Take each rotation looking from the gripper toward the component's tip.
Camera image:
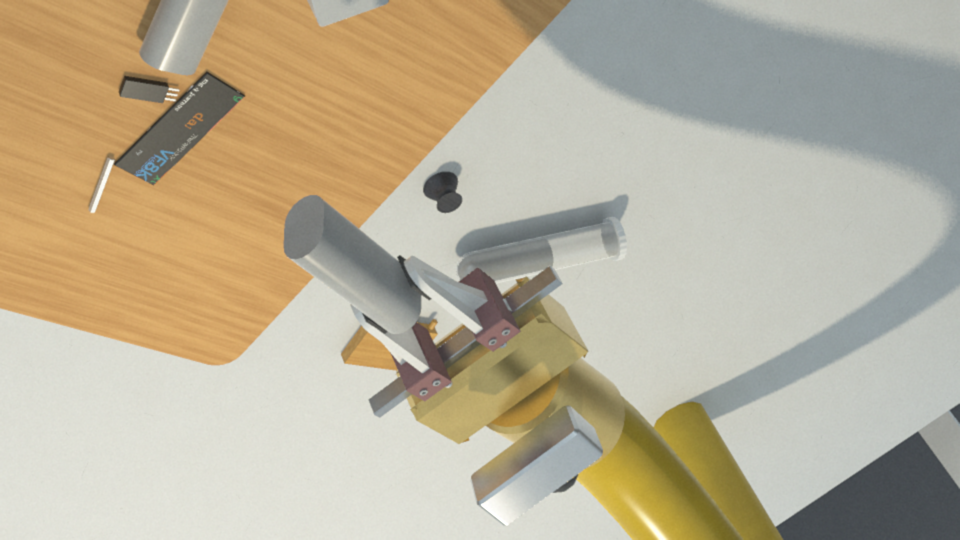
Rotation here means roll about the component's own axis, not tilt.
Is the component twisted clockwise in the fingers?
no
